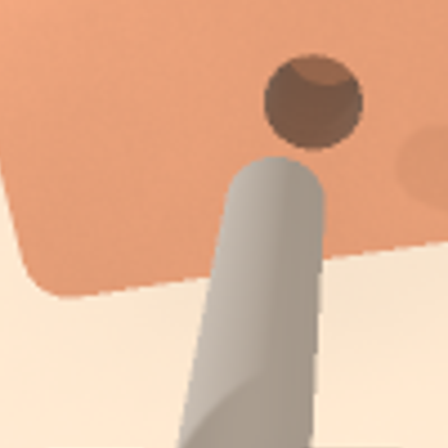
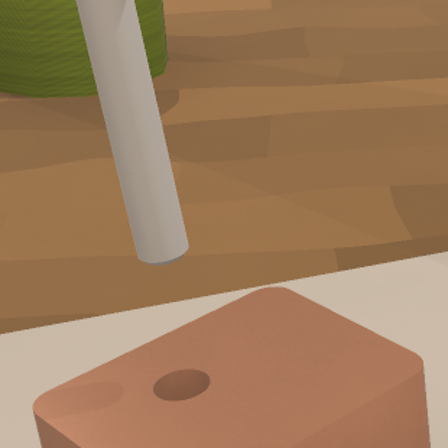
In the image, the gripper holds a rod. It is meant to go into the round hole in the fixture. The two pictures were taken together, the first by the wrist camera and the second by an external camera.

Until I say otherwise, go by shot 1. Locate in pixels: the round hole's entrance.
(313, 102)
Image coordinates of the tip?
(276, 198)
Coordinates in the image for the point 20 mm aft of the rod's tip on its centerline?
(264, 287)
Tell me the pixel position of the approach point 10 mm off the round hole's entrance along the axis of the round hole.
(307, 127)
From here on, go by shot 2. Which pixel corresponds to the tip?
(164, 256)
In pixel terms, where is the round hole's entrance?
(181, 384)
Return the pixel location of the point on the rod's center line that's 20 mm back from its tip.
(141, 156)
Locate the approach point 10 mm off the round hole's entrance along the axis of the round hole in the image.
(173, 339)
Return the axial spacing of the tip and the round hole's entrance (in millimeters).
25.9
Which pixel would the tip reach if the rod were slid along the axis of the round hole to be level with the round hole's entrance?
(185, 375)
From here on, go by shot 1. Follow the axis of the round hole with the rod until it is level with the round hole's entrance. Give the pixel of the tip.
(295, 124)
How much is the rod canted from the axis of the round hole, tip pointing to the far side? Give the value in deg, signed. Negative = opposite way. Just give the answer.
-3
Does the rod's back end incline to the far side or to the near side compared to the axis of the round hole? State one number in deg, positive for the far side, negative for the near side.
3
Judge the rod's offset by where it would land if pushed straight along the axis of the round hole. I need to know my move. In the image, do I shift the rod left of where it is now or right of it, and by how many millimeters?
Right of it, 1.3 mm
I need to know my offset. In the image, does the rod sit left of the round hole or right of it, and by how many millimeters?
Left of it, 1.3 mm
